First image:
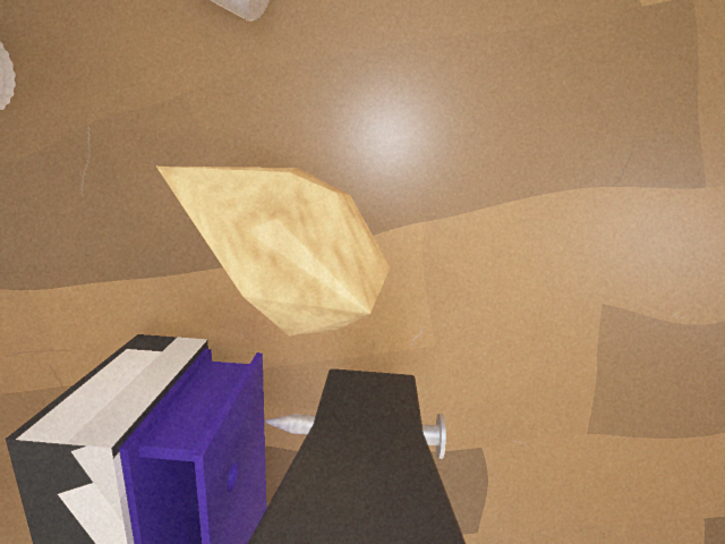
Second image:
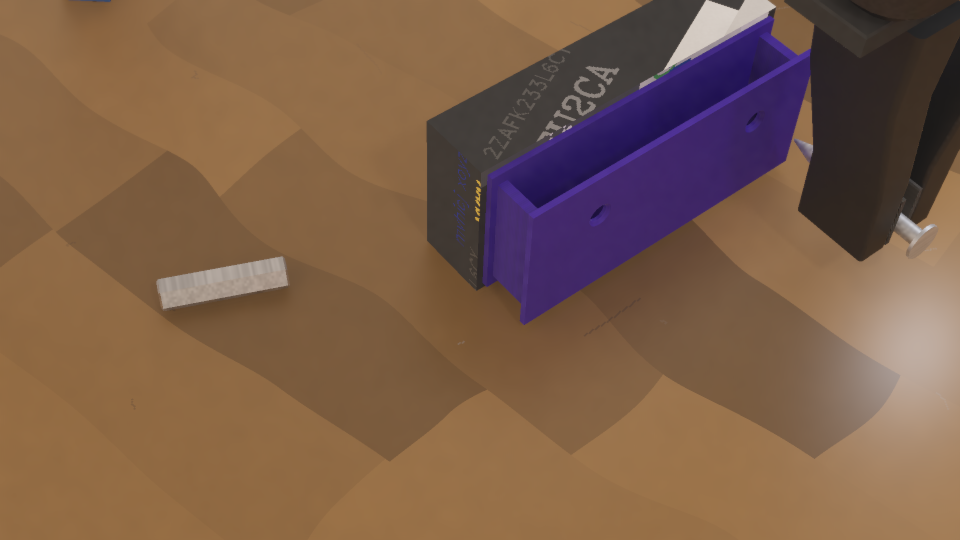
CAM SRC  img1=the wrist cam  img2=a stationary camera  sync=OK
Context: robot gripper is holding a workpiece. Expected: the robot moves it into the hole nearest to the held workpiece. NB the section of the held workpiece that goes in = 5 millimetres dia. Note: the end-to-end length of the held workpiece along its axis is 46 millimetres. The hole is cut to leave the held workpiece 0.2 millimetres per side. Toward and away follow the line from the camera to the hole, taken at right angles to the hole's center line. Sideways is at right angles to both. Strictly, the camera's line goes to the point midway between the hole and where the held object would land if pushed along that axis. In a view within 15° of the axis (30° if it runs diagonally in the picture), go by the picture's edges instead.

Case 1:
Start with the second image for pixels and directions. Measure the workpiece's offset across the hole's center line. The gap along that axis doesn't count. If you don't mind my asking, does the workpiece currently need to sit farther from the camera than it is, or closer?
closer
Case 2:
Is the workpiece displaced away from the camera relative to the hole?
Yes
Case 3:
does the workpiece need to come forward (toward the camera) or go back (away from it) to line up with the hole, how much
forward, 13.5 mm
